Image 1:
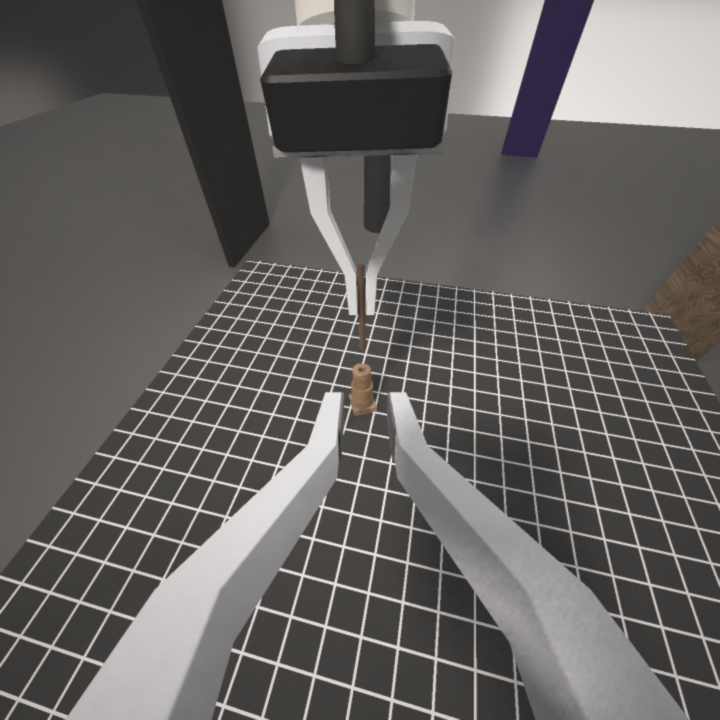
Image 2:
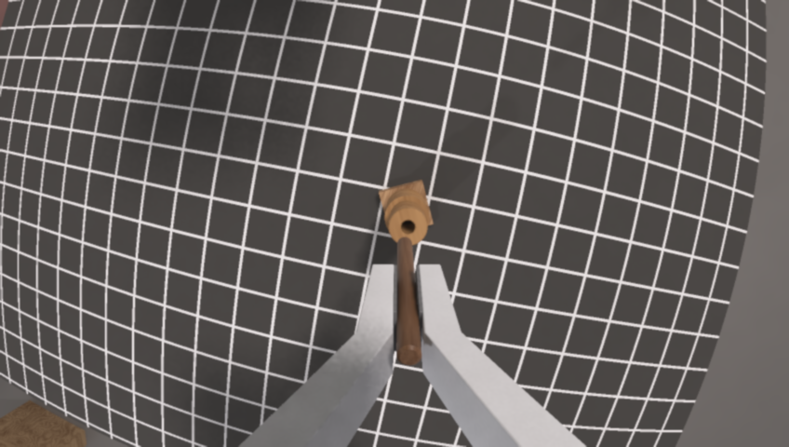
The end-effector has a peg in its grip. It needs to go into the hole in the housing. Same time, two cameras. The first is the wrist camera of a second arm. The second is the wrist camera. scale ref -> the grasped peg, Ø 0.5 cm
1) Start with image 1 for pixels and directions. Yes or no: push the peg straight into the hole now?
No. Swing the peg's rear end 4° to the near side, pivoting on its leading end. Shift the peg 2 mm left. Then slide it straight in.
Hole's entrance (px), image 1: (361, 369)
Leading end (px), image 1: (362, 348)
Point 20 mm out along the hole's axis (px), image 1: (360, 351)
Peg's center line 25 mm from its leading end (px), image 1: (362, 321)
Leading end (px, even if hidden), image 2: (404, 243)
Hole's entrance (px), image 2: (408, 227)
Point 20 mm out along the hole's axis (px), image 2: (409, 240)
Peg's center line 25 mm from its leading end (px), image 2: (405, 271)
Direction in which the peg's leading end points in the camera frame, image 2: [0.00, -0.28, 0.96]
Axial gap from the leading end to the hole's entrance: 23 mm
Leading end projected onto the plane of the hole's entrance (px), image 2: (403, 228)
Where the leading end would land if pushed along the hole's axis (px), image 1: (363, 368)
